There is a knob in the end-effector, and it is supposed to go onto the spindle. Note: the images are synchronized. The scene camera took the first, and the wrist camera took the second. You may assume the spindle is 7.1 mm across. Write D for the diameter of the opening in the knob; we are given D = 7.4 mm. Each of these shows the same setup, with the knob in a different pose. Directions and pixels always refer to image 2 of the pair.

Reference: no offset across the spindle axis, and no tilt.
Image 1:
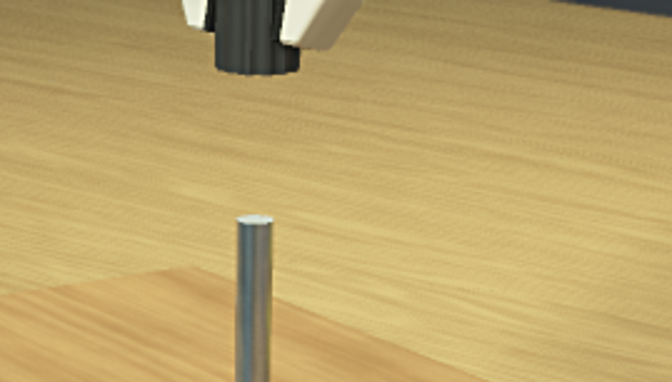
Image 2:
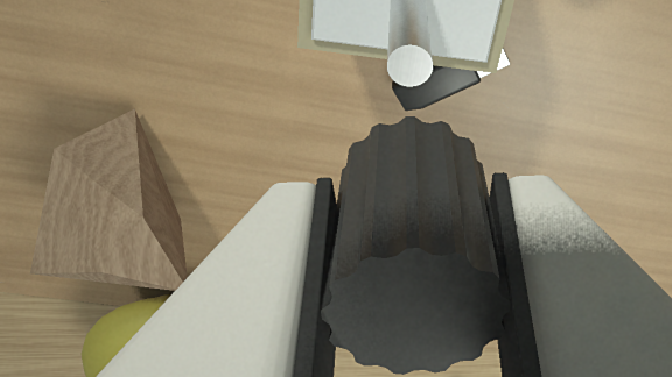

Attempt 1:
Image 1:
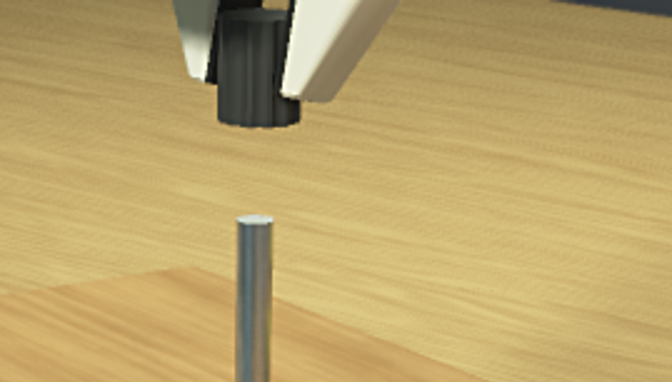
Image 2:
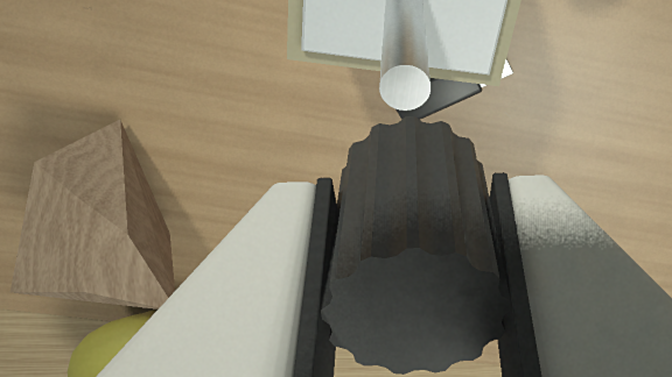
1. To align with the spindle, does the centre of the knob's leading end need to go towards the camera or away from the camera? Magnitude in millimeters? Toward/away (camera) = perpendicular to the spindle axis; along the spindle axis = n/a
Towards, 1.5 mm
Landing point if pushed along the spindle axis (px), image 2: (410,97)
